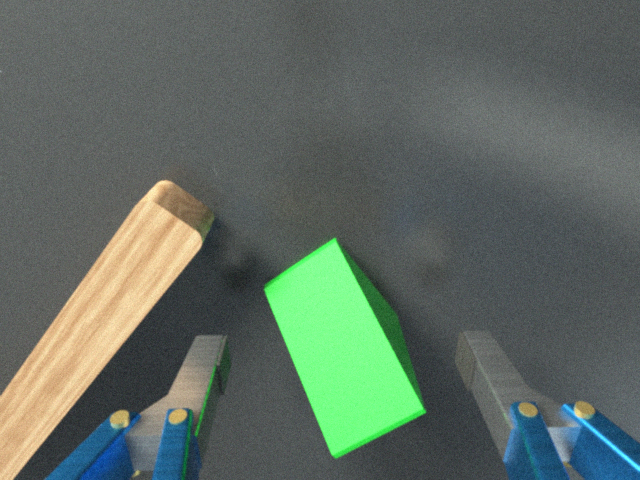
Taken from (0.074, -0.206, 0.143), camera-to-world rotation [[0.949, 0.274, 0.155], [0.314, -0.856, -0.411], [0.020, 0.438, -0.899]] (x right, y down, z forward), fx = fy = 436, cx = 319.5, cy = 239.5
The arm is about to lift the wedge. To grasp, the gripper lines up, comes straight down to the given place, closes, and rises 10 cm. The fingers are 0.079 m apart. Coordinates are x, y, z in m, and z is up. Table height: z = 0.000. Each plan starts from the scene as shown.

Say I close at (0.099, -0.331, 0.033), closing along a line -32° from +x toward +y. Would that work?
No

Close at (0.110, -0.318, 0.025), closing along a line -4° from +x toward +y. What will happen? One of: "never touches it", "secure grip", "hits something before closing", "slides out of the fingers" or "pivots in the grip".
slides out of the fingers
